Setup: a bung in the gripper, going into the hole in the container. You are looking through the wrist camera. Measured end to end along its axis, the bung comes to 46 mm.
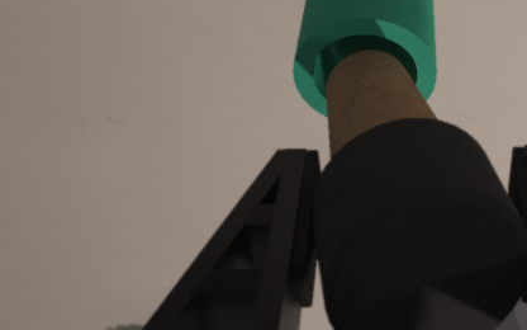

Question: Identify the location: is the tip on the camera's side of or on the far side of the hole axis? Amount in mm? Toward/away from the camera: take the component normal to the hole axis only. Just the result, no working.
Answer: 0.6 mm to the far side
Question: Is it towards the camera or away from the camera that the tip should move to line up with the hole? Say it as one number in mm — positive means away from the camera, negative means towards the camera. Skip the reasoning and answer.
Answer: -0.6
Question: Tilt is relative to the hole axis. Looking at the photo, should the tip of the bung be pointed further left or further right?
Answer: It should be pointed further right.
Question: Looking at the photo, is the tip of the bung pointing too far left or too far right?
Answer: It's pointing too far left.
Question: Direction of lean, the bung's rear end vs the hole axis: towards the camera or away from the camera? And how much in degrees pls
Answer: 14 deg towards
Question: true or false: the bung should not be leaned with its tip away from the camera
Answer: true
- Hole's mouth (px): (365, 75)
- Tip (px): (367, 87)
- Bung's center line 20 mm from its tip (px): (390, 155)
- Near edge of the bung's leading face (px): (367, 50)
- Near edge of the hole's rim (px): (367, 34)
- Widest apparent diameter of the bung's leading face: 84 px
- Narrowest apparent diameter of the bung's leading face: 71 px
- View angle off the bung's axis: 31 deg
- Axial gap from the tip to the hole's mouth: 2.4 mm
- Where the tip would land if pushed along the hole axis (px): (368, 77)
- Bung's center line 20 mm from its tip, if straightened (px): (361, 181)
